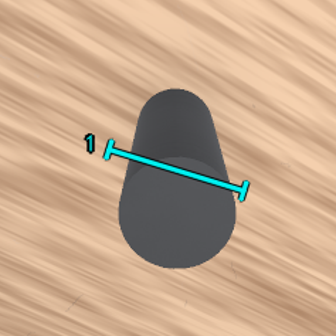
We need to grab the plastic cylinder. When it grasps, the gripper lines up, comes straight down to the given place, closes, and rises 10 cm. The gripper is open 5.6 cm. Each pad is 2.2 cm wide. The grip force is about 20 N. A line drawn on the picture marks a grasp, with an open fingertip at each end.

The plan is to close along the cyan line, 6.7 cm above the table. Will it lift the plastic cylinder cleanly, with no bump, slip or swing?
Yes
